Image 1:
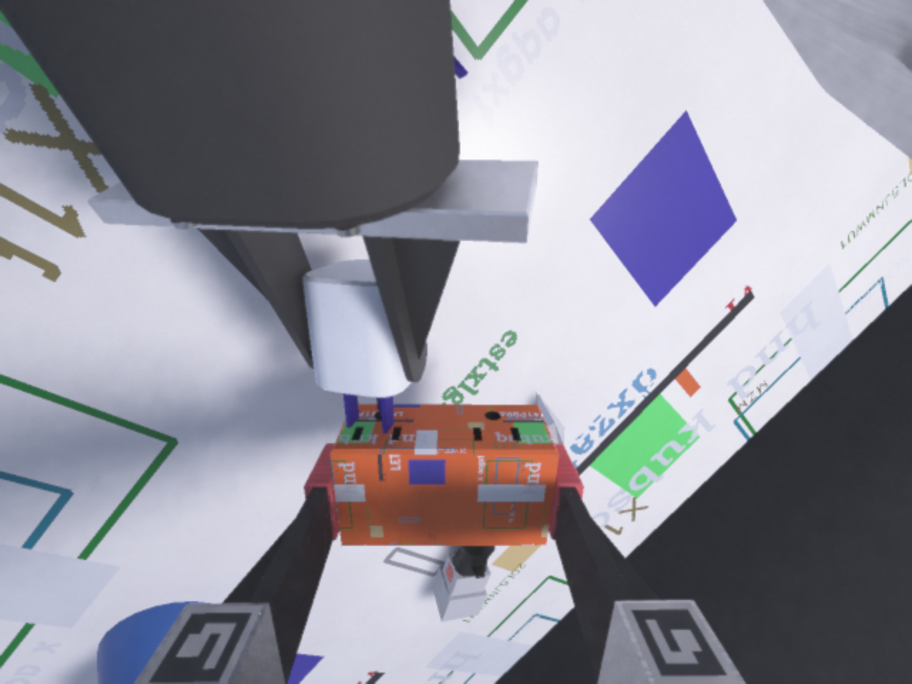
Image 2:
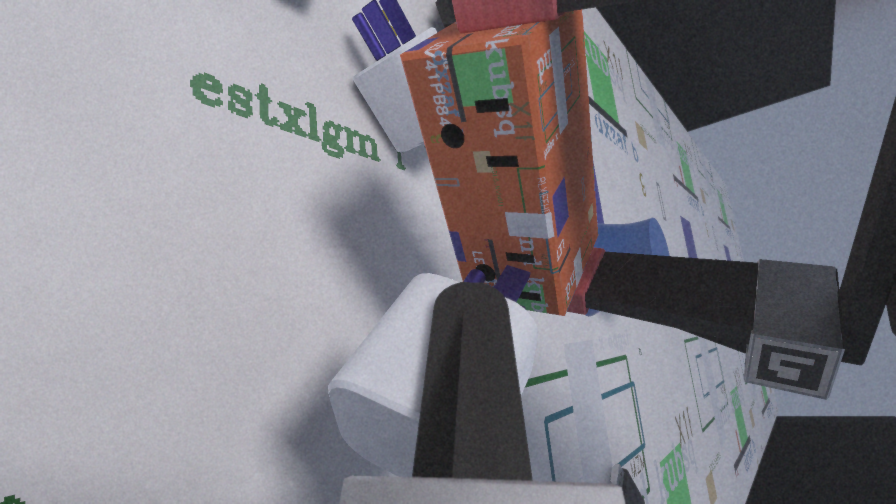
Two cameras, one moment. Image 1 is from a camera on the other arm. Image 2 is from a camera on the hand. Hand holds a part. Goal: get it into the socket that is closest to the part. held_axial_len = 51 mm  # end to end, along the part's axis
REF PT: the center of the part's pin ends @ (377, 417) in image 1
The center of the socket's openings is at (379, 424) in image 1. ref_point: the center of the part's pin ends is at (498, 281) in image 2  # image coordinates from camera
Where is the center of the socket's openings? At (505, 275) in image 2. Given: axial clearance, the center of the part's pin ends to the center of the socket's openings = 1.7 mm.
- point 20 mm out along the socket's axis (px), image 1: (376, 371)
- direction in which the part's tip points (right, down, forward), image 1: [-0.02, 0.93, 0.37]
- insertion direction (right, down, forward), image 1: [-0.02, 0.93, 0.37]
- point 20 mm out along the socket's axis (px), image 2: (474, 327)
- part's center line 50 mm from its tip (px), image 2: (402, 442)
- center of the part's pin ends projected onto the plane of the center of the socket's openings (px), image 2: (501, 277)
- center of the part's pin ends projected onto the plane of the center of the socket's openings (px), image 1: (377, 422)
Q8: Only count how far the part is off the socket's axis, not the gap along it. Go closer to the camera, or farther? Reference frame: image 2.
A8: Closer.
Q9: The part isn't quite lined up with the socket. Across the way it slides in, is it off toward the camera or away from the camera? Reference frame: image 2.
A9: away
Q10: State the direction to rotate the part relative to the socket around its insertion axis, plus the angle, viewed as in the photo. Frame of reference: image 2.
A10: counterclockwise, 14°
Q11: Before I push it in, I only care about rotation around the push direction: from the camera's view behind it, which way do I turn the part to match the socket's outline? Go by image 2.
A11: Counterclockwise
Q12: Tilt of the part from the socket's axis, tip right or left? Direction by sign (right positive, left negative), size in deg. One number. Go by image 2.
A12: 0
